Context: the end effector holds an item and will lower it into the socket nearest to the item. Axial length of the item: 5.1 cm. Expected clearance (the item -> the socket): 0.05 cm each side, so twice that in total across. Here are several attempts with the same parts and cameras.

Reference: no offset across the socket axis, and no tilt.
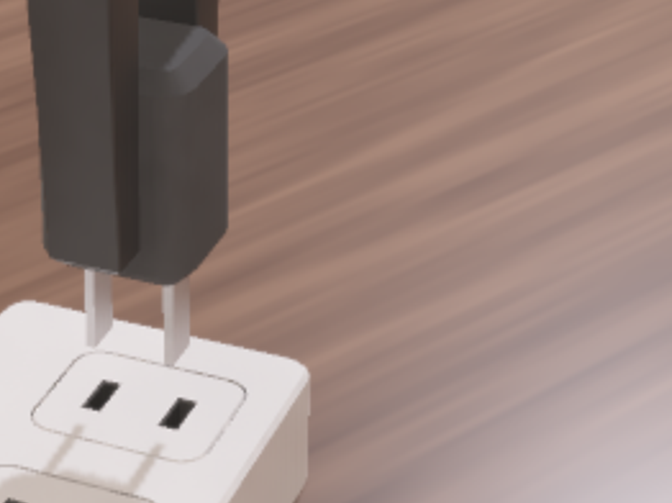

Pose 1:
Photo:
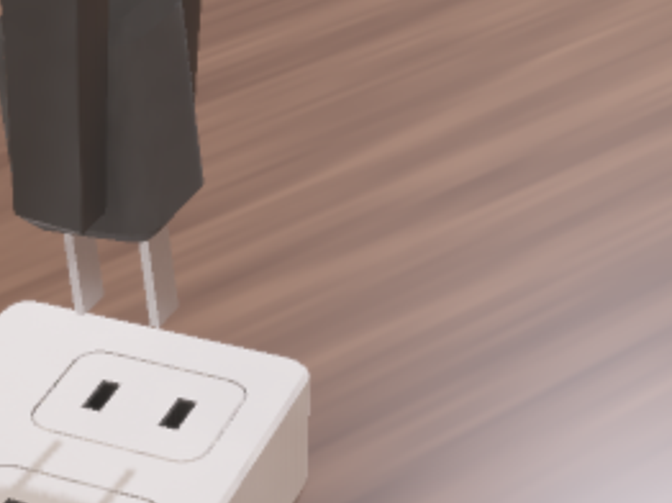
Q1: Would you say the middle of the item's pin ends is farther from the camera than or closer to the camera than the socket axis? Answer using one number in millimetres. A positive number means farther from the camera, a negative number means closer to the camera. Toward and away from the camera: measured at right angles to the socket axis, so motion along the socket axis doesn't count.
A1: +1
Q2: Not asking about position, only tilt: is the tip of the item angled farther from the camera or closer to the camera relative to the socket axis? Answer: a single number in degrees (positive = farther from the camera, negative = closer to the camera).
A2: -3
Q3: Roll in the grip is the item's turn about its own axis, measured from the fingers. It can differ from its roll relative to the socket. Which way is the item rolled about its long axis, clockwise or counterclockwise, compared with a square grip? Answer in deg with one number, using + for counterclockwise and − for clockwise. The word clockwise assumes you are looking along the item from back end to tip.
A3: 0
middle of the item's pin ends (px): x=127, y=312
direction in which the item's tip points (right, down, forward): [0.12, 0.92, 0.38]

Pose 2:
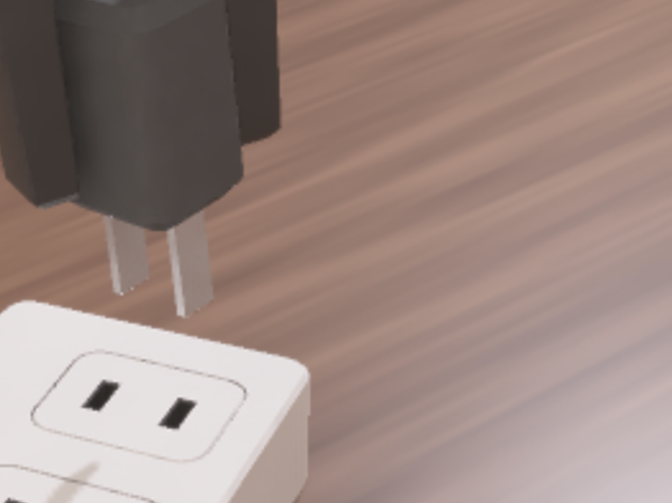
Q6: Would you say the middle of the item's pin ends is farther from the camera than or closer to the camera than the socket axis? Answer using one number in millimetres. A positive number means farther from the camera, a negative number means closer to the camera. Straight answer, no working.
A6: -2
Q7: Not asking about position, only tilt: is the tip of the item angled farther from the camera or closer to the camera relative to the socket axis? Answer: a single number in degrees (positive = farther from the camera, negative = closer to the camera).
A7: -2
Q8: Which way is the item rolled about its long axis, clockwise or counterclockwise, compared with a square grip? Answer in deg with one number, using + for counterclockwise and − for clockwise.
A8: +22
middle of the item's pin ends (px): x=163, y=297
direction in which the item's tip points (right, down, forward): [0.12, 0.91, 0.39]
